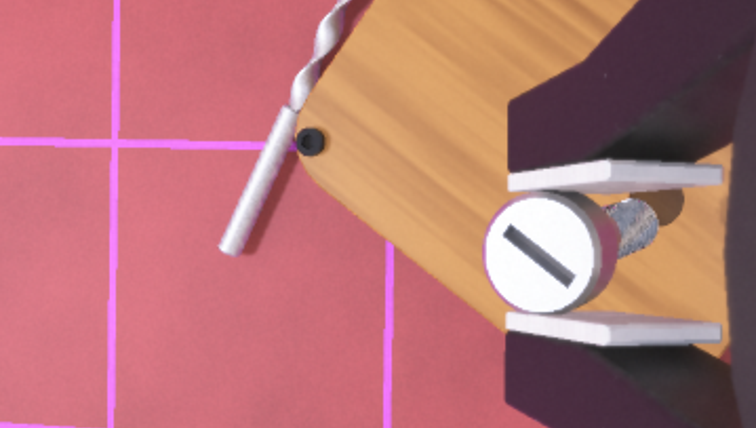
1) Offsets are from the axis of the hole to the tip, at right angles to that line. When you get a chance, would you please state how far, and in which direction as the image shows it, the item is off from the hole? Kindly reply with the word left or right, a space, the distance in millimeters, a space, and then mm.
left 1 mm
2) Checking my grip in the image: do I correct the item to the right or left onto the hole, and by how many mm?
Right, 1 mm
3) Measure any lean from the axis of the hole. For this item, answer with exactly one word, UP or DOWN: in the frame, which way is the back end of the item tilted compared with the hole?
DOWN
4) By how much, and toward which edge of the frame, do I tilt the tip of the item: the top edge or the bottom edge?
3° toward the bottom edge
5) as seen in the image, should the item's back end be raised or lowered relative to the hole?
it should be raised.
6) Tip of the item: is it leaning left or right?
Right.
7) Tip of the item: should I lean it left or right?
Left.
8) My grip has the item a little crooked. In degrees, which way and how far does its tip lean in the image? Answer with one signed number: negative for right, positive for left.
-7°
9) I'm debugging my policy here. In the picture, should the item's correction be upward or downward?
Upward
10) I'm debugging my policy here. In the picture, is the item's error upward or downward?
Downward
